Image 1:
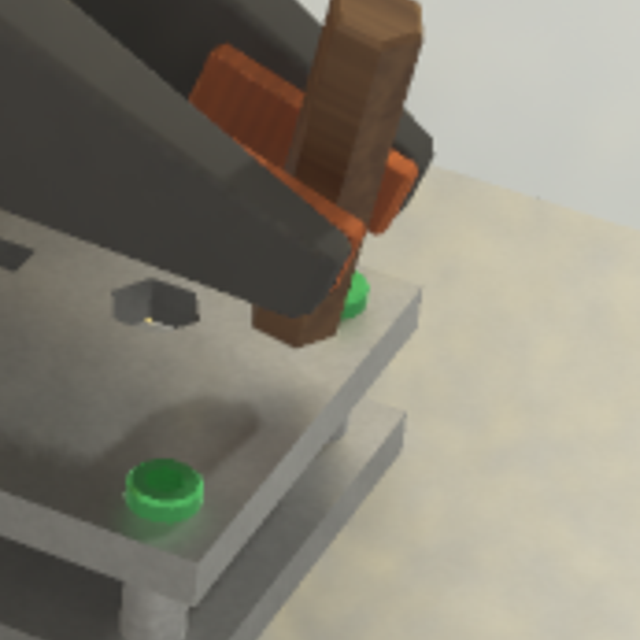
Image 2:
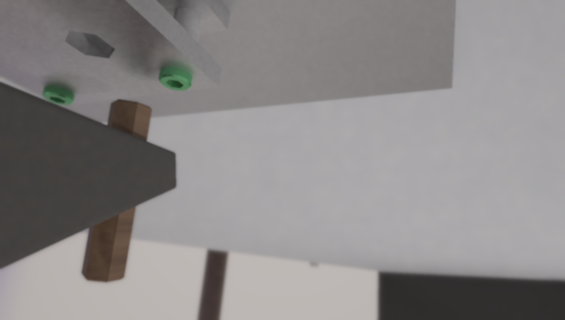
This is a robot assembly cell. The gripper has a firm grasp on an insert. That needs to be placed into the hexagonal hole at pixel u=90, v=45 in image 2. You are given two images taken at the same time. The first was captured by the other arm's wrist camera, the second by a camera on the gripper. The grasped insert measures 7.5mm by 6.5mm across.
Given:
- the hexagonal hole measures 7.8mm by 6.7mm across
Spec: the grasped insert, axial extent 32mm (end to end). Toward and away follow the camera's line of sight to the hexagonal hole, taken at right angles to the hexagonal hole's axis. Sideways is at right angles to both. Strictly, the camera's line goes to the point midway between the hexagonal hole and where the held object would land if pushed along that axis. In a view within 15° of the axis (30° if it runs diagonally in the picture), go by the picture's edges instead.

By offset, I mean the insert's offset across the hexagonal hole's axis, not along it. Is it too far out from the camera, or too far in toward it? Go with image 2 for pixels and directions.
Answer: Too far out from the camera, 9 mm.

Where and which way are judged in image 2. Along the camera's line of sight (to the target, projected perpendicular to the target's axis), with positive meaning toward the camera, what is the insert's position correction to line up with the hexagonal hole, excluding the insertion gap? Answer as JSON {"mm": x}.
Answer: {"mm": 9}

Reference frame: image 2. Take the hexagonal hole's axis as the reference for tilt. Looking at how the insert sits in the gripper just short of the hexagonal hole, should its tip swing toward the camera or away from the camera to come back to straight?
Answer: Its tip should swing 12° away from the camera.

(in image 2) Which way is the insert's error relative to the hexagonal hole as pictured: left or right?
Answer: Right

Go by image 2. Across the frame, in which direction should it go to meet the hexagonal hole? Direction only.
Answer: left

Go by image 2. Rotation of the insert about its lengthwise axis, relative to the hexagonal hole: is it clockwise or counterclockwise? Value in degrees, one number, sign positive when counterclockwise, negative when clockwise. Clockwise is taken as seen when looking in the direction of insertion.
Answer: -1

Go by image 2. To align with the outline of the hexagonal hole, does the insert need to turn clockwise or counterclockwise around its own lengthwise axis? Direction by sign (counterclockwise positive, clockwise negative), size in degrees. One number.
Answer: 1
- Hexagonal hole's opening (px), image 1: (155, 306)
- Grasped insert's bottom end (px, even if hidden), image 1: (291, 318)
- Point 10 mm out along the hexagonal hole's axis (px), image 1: (163, 200)
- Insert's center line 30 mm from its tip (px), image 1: (373, 31)
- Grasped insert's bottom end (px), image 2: (132, 103)
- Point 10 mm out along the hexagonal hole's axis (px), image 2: (74, 101)
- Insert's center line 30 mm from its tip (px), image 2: (104, 266)
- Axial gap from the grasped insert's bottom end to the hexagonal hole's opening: 4 mm
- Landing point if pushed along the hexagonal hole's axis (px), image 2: (136, 83)
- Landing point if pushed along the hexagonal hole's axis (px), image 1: (286, 363)
